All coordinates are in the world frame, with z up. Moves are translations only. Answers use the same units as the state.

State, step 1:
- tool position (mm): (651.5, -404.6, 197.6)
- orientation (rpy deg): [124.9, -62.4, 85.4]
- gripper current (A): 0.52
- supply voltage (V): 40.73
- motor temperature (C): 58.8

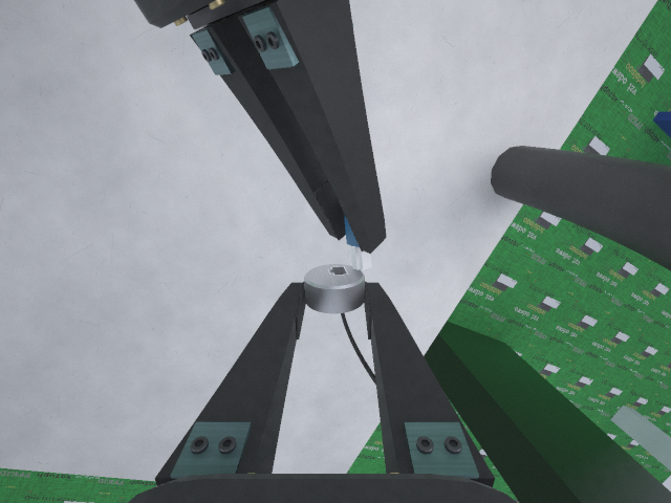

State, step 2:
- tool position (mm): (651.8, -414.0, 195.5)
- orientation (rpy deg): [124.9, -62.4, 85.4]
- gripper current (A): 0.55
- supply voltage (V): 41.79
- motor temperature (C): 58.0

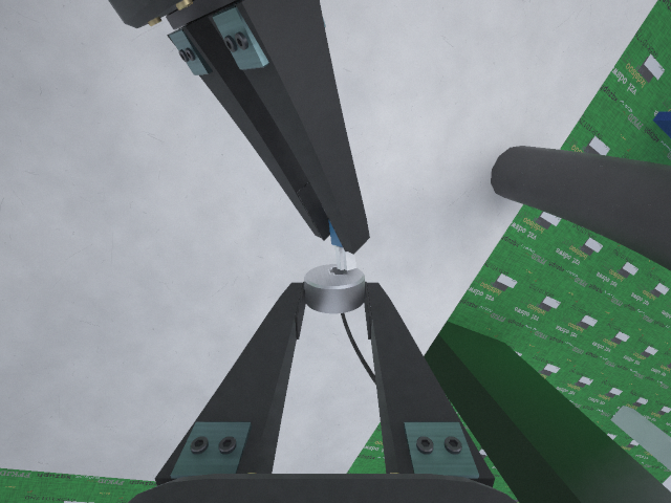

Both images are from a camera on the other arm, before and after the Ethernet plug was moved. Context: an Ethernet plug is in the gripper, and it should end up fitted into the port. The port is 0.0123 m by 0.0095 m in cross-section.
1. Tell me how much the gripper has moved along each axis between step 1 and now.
(0.3, -9.4, -2.1)

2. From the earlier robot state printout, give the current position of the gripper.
(651.8, -414.0, 195.5)
